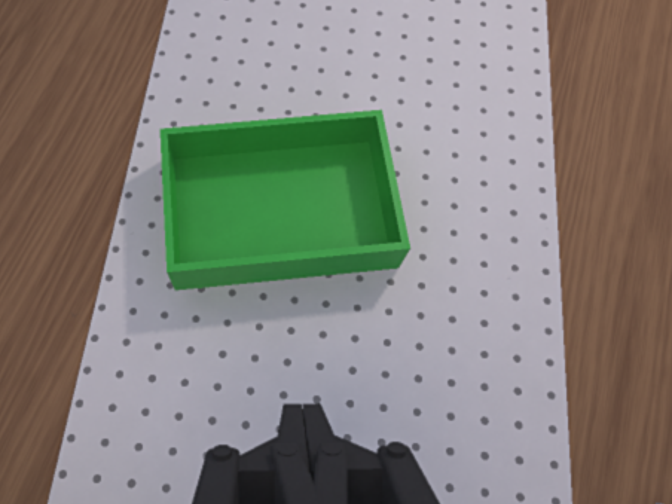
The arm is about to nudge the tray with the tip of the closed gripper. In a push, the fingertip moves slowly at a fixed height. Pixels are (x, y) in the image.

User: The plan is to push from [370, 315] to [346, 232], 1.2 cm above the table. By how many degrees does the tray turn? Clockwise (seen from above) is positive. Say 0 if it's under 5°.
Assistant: -13

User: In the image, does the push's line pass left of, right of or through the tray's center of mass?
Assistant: Right of it

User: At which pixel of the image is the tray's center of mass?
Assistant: [279, 202]
